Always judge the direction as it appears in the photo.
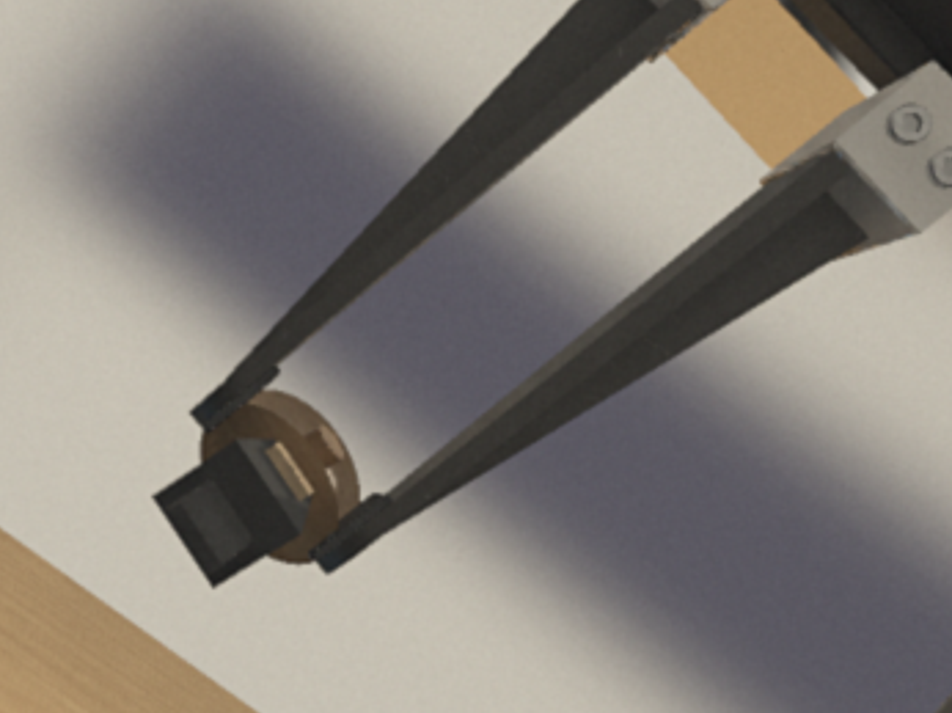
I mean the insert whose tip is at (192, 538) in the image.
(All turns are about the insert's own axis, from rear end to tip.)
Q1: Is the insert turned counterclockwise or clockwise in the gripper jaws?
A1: clockwise
